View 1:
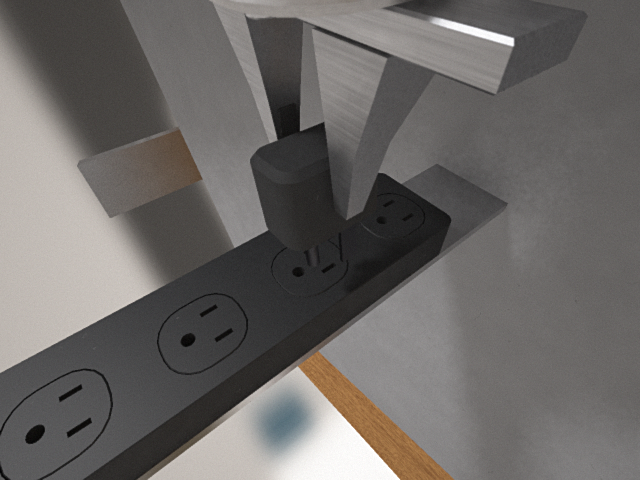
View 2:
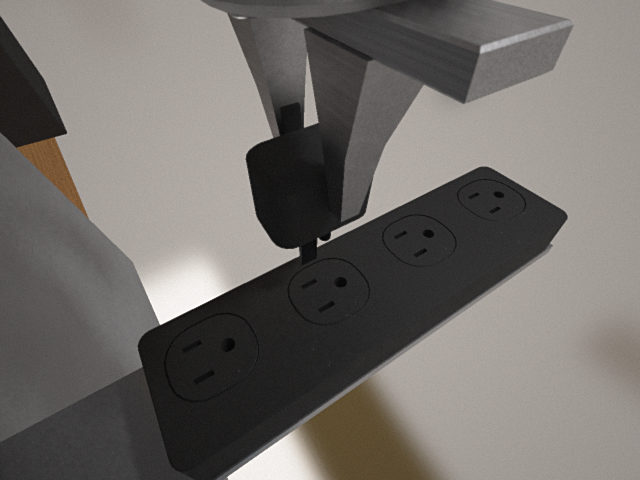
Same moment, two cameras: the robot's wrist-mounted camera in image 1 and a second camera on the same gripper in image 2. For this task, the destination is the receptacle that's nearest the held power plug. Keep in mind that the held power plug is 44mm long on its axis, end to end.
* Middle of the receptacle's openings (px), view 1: [309, 264]
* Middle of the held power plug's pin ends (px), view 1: [326, 255]
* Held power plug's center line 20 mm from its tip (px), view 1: [321, 211]
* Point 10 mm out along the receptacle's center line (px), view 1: [308, 249]
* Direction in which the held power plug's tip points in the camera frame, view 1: [0.09, 0.74, 0.67]
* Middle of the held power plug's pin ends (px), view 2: [311, 243]
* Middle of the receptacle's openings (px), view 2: [328, 288]
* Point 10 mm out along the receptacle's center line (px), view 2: [328, 273]
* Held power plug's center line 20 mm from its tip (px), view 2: [312, 207]
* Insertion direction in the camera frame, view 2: [0.03, 0.67, 0.74]
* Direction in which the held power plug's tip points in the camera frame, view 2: [-0.03, 0.60, 0.80]
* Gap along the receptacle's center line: 16.7 mm
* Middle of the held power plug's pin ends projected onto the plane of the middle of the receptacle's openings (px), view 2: [313, 270]
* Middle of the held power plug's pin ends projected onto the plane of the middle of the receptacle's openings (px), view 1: [326, 281]
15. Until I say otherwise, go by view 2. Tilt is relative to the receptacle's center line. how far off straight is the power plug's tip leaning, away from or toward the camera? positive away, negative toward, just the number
+5.8°
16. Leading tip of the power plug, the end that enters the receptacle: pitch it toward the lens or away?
Toward the lens
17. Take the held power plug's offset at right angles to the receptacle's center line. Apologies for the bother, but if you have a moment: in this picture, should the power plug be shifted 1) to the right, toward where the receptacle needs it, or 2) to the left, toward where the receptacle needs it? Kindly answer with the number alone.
1
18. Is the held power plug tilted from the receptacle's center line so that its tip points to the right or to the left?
Left
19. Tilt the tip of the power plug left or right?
Right
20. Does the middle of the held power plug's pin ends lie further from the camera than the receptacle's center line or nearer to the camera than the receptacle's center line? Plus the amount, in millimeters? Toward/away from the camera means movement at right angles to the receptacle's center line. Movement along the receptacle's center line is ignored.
9.6 mm further
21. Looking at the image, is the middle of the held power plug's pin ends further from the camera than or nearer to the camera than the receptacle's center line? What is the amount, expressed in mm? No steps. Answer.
9.6 mm further
